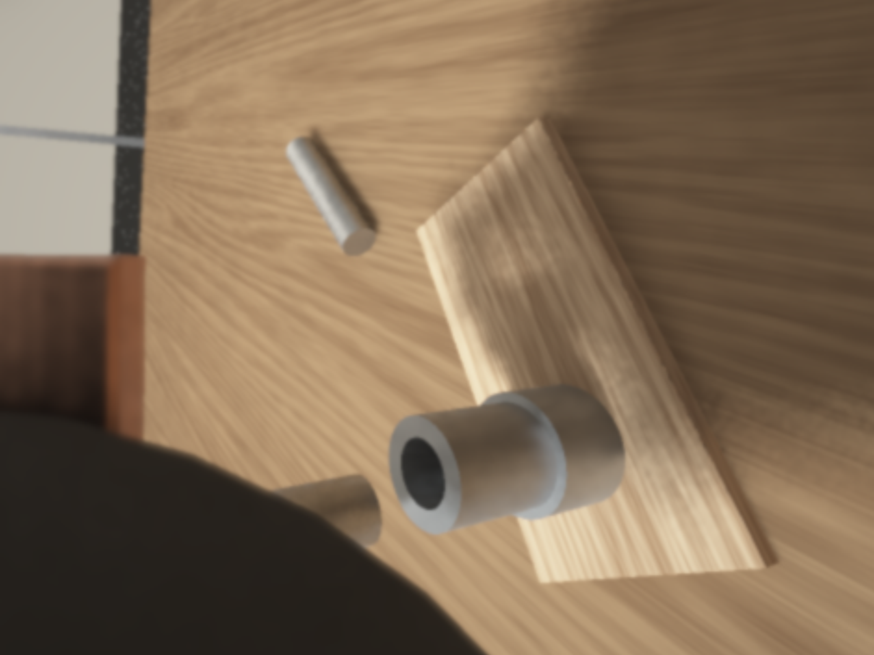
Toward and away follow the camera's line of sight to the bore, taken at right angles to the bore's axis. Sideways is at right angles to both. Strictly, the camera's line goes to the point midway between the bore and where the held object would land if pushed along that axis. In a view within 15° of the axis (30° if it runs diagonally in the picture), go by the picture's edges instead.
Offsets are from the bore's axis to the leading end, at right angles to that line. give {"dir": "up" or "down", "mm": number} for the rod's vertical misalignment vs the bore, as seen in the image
{"dir": "down", "mm": 3.9}

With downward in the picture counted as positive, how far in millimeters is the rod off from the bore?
+3.9 mm

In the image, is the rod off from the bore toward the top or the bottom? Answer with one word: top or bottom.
bottom

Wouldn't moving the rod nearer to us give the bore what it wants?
Yes

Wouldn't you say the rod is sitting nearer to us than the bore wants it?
No

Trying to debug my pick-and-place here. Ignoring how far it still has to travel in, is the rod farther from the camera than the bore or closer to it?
Farther
